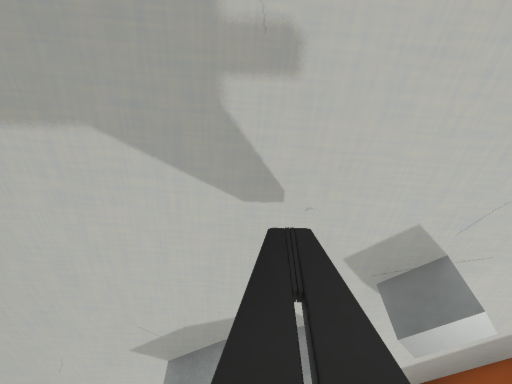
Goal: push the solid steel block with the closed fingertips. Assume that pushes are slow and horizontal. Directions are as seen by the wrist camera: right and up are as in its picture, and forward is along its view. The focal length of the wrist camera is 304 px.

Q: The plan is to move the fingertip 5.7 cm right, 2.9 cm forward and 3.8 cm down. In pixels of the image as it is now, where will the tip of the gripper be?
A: (403, 304)

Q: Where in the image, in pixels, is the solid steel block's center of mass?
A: (431, 306)

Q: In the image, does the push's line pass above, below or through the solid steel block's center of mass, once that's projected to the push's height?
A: Below it

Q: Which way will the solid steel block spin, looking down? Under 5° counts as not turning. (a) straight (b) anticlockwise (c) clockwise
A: b
